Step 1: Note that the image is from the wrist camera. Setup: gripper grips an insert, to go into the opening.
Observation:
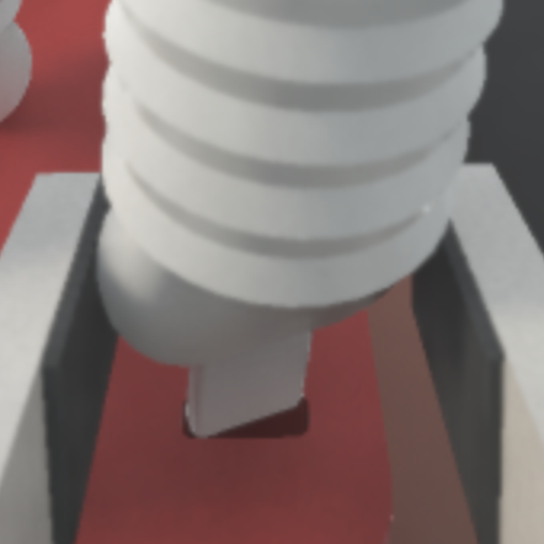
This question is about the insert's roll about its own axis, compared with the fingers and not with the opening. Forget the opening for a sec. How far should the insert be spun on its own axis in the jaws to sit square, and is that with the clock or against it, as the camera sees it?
21 degrees with the clock

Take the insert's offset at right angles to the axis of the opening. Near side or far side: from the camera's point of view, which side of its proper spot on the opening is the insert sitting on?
Near side

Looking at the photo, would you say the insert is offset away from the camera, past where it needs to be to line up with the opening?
No

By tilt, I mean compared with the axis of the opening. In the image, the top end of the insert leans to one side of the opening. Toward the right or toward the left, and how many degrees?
Toward the right, 6°

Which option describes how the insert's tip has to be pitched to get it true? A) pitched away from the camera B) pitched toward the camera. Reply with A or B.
B

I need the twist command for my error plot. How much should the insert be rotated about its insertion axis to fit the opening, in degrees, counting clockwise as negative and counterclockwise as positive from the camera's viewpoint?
-21°

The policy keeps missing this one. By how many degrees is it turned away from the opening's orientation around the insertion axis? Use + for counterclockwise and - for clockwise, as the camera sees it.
21°
